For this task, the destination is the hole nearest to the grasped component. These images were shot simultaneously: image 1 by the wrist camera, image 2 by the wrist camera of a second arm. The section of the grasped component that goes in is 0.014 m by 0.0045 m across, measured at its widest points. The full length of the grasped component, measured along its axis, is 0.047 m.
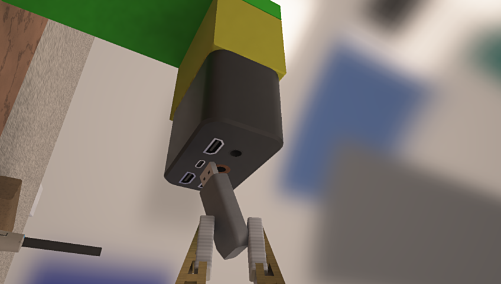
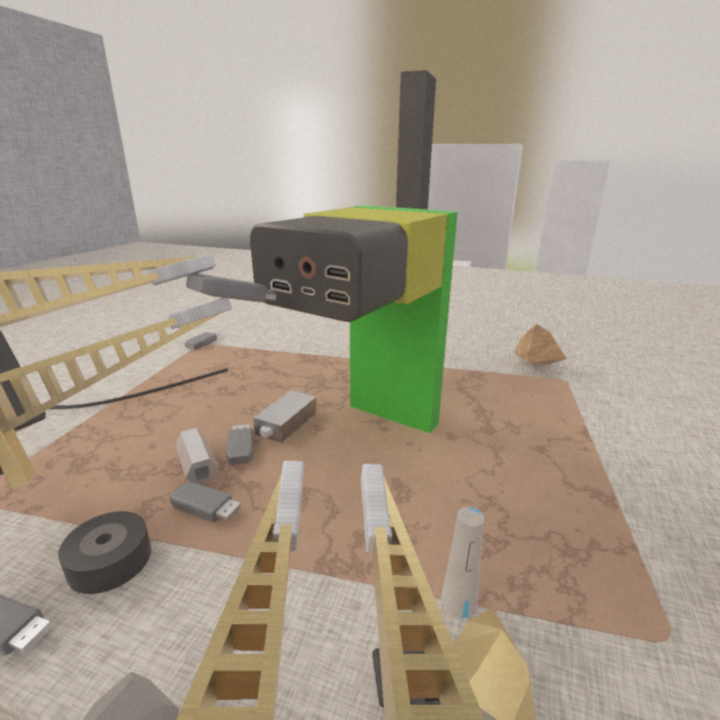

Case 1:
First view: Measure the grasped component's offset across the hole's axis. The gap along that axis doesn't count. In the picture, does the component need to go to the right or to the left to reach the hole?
It needs to go to the right.
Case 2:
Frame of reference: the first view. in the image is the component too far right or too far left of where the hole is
too far left
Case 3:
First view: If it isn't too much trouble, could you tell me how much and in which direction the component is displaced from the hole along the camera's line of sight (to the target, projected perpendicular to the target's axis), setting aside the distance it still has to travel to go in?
1.8 mm away from the camera
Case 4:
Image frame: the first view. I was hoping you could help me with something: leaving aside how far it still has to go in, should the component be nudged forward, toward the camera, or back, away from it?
forward
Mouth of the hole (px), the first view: (214, 147)
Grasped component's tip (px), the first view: (208, 168)
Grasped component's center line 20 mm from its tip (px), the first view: (219, 201)
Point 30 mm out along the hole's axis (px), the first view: (210, 196)
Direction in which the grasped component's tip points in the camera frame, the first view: [-0.34, -0.79, 0.51]
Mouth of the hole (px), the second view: (280, 285)
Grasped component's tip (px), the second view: (268, 293)
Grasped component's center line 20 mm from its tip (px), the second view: (239, 289)
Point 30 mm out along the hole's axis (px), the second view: (243, 297)
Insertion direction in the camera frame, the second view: [0.55, -0.34, 0.77]
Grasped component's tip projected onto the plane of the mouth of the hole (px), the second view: (284, 289)
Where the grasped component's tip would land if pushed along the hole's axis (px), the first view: (209, 148)
